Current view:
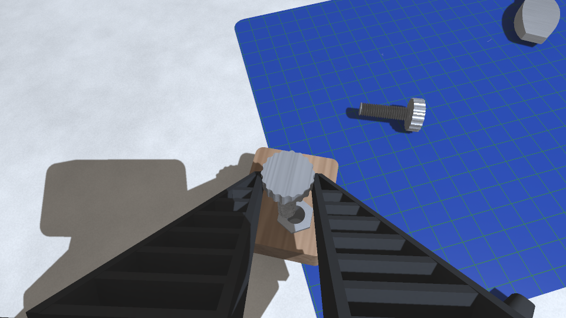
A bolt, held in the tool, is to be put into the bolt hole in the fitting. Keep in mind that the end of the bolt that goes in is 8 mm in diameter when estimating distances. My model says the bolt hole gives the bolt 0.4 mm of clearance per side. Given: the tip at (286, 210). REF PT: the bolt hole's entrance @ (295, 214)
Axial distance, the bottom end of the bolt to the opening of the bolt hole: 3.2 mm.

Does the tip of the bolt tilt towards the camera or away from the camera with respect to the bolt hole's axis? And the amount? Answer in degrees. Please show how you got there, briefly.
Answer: Tip at (286, 210)
30 mm back along its center line: (287, 178)
If it were straight, that would be at (284, 183)
The difference has a component of 4.2 px away from the camera
At about 2.49 px/mm, that's 4.2 / 2.49 = 1.7 mm
Its top leans asin(1.7 / 30) = 3° that way, so its tip points towards the camera
Answer: Towards, 3°
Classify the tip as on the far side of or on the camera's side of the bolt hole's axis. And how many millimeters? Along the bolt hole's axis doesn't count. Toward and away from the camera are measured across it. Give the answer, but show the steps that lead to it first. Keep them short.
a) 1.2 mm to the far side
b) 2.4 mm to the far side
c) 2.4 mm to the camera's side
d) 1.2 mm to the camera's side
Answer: Tip at (286, 210), bolt hole at (295, 214)
Gap along the axis ≈ 3.2 mm
Pushed straight in, it lands at (287, 212)
Its miss has a component of 2.5 px away from the camera
Scale that way ≈ 2.11 px/mm
Offset = 2.5 / 2.11 = 1.2 mm
Answer: a
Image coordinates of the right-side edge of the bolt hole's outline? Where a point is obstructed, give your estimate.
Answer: (305, 213)
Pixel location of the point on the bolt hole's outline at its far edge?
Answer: (294, 205)
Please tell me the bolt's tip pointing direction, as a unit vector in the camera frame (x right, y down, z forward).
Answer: [0.00, 0.52, 0.85]
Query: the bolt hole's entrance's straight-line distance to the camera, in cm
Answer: 14.9 cm
